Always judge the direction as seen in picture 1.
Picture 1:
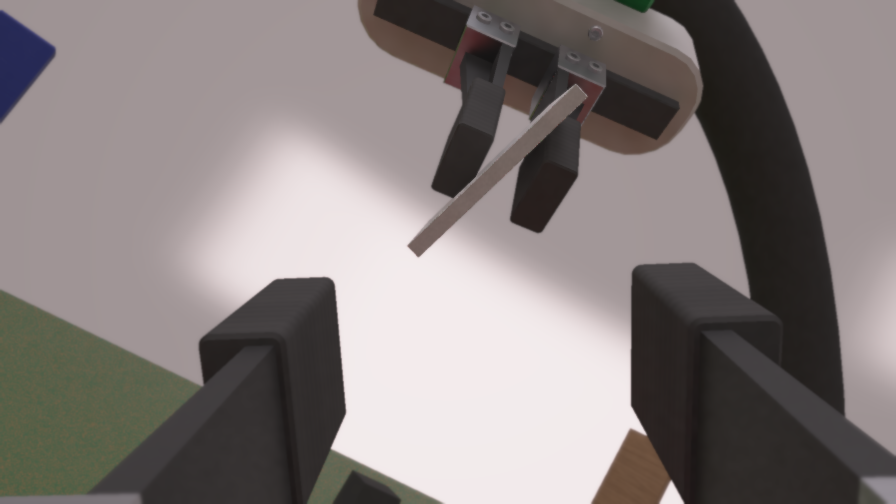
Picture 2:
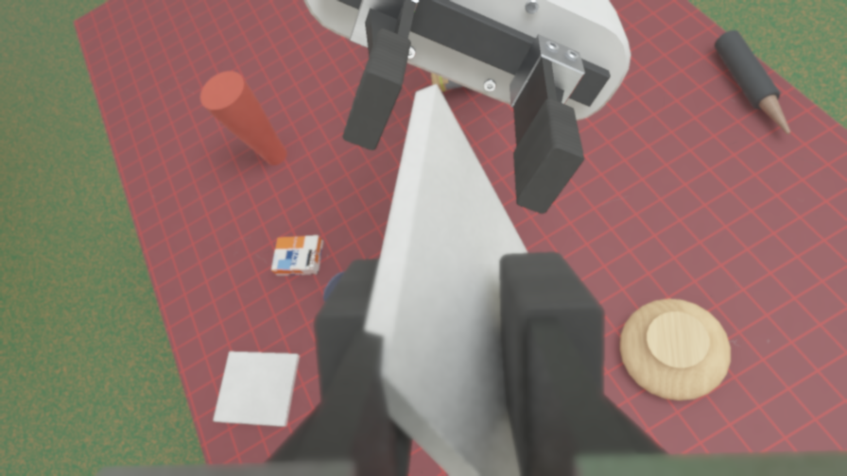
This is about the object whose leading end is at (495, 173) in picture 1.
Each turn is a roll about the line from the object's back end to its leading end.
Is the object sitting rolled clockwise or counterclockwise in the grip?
clockwise
